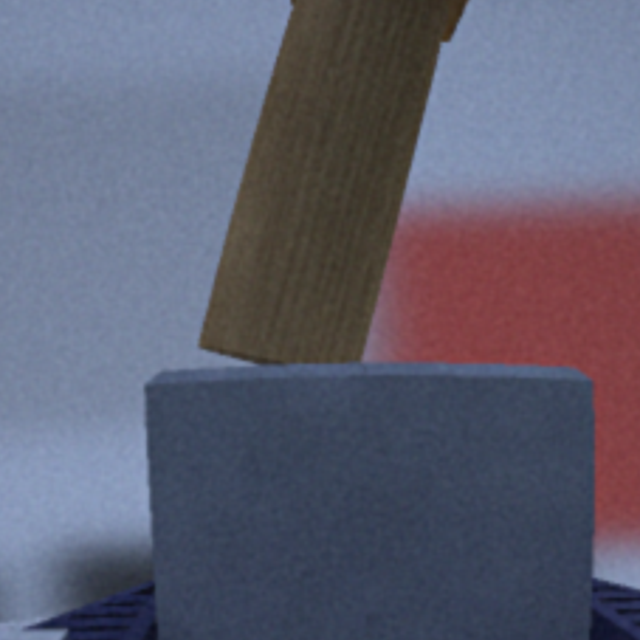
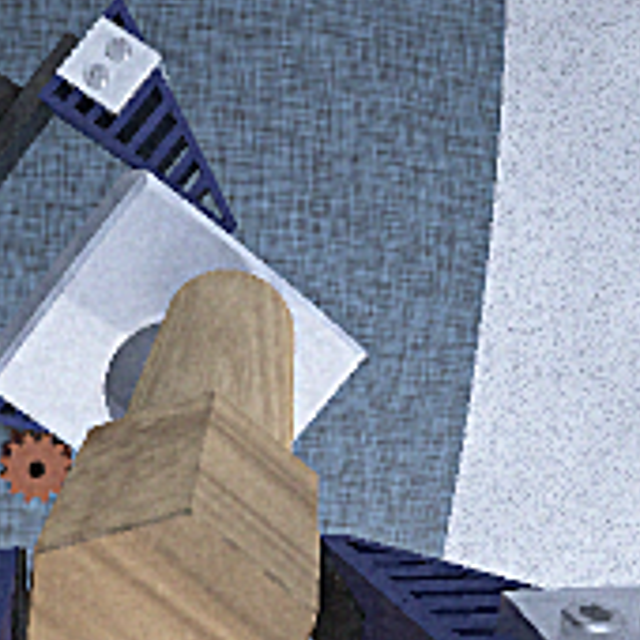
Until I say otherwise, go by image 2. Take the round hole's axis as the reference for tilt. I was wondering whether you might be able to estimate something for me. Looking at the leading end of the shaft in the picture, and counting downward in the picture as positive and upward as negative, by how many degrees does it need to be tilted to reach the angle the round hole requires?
+10.5°
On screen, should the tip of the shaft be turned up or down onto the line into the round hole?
down
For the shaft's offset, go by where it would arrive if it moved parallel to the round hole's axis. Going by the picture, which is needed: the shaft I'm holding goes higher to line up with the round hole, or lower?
lower
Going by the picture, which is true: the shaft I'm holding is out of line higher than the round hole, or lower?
higher
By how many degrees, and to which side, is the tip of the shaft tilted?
12.9° to the right
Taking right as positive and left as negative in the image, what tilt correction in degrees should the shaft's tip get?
-12.9°
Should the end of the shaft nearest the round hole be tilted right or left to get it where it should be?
left
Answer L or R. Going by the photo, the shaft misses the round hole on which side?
R
